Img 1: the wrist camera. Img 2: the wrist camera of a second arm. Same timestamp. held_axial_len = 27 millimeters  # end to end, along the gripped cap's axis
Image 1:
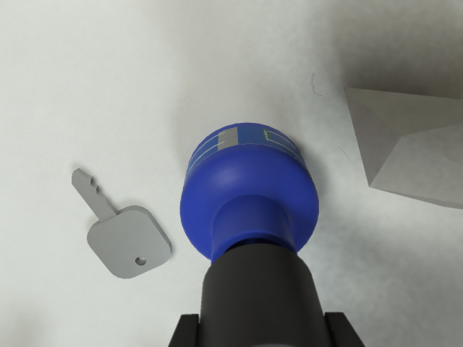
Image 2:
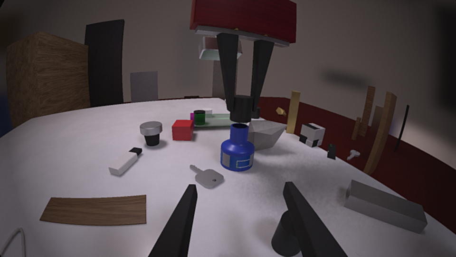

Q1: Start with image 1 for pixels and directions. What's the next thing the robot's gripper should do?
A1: It's lined up and straight, so slide it straight on.
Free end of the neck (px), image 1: (255, 268)
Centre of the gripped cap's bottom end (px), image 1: (257, 289)
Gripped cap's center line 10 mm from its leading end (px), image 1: (261, 322)
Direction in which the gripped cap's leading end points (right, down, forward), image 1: [-0.01, -0.42, 0.91]
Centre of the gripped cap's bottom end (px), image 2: (240, 119)
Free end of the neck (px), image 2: (239, 125)
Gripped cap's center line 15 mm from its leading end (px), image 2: (241, 107)
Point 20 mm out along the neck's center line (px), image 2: (241, 109)
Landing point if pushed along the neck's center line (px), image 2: (239, 125)
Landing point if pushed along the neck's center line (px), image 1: (255, 268)
